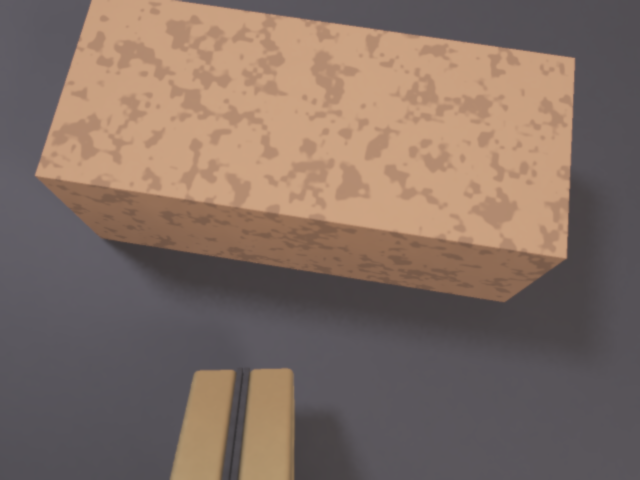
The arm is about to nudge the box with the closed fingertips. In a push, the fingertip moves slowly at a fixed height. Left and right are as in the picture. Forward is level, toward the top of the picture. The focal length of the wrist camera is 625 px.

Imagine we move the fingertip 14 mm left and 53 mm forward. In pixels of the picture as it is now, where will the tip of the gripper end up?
(178, 83)

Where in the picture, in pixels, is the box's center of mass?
(314, 156)

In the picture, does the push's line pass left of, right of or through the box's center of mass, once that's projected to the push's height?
Left of it

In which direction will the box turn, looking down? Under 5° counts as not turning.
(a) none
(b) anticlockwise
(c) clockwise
c

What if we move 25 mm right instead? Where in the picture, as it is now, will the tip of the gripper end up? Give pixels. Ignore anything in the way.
(408, 390)

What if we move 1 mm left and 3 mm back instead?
(239, 410)
